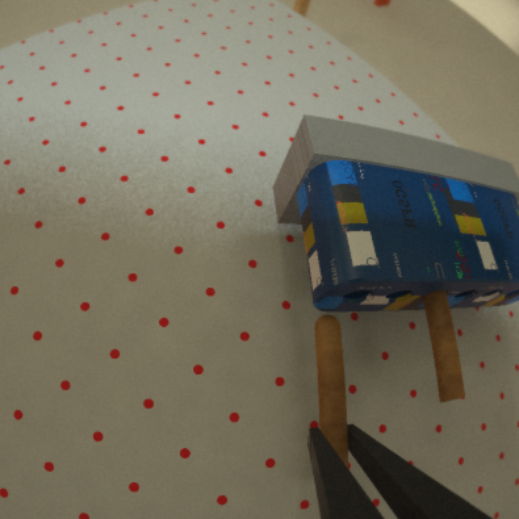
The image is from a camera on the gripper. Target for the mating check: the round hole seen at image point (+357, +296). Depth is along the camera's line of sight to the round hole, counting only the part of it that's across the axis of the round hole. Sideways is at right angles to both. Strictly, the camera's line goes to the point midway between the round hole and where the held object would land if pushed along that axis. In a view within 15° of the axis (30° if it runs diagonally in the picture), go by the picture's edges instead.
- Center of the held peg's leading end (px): (326, 315)
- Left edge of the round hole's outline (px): (343, 299)
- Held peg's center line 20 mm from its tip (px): (330, 371)
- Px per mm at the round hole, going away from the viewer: 0.9
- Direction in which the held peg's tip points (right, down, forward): [0.00, -0.92, 0.39]
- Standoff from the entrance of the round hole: 1.5 mm
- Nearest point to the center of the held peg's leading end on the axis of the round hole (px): (358, 301)
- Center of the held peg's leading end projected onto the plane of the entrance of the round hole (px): (325, 311)
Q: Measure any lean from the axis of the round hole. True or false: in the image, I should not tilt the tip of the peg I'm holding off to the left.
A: False
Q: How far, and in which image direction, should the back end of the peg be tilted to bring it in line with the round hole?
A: 2° to the right
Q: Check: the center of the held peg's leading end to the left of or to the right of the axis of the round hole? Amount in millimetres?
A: 11.6 mm left
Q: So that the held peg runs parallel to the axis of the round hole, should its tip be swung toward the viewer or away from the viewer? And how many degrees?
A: 2° away
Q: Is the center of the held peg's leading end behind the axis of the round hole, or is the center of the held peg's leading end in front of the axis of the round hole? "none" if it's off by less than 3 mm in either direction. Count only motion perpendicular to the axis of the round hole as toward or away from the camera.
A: Behind
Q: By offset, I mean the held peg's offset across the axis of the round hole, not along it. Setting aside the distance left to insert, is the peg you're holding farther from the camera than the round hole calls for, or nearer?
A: Farther
